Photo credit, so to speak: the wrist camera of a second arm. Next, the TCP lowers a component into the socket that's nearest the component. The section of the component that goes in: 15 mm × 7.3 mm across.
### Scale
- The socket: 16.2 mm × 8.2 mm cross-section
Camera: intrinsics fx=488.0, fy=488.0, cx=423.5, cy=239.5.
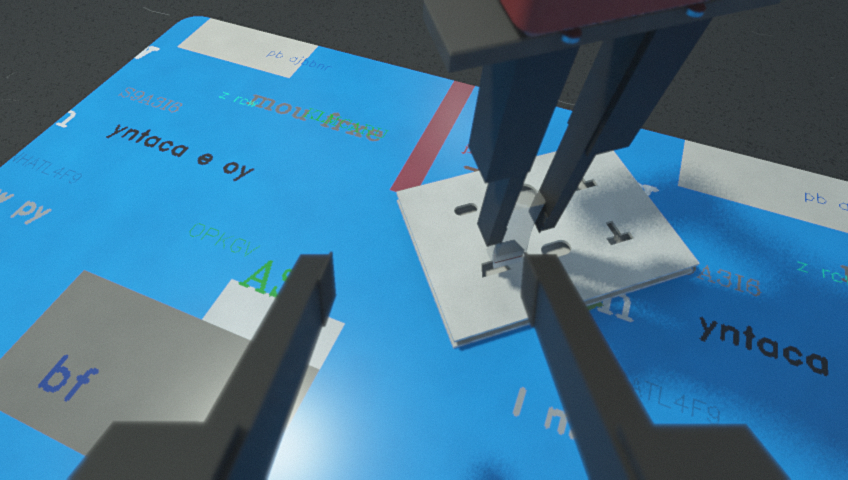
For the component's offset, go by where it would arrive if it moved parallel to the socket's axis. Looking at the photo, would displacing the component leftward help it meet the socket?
Yes
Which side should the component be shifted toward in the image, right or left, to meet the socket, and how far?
Left, 4 mm
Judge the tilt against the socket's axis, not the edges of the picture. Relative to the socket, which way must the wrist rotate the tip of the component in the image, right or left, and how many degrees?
Right, 2 degrees
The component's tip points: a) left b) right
a
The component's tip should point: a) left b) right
b
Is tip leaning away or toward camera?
toward
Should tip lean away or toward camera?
away
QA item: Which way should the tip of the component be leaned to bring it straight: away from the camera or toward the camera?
The tip should be leaned 4° away from the camera.
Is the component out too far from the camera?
Yes
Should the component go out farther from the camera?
No
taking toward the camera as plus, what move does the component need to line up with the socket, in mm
+2 mm
